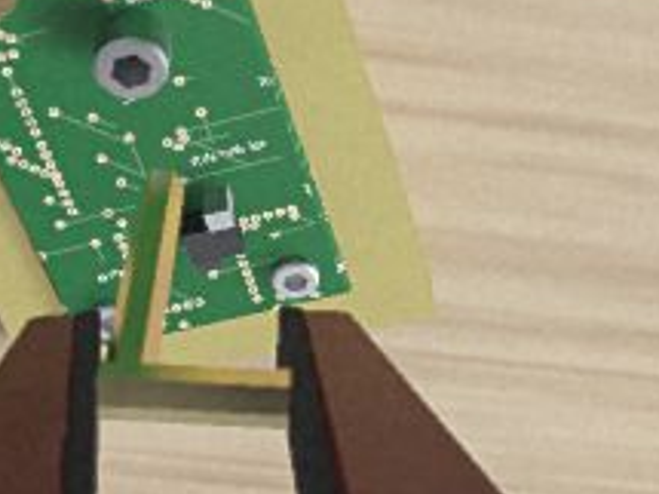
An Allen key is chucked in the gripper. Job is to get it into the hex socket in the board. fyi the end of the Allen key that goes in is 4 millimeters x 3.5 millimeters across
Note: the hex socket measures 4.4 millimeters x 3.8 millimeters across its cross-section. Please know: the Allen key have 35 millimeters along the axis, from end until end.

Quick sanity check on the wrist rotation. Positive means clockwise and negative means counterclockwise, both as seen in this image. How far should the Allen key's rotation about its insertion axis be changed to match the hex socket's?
-18°
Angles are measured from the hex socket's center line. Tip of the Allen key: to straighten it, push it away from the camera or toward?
Toward
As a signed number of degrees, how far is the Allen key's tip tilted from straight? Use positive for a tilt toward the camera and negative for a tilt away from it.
-14°
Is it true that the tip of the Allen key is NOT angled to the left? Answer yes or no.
yes
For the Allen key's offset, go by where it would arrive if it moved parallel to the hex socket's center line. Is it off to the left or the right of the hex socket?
right
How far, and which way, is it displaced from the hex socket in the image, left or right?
3 mm right
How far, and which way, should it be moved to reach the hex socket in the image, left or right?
3 mm left
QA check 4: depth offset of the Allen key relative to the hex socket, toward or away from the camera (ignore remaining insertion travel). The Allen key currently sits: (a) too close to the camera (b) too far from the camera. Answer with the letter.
b
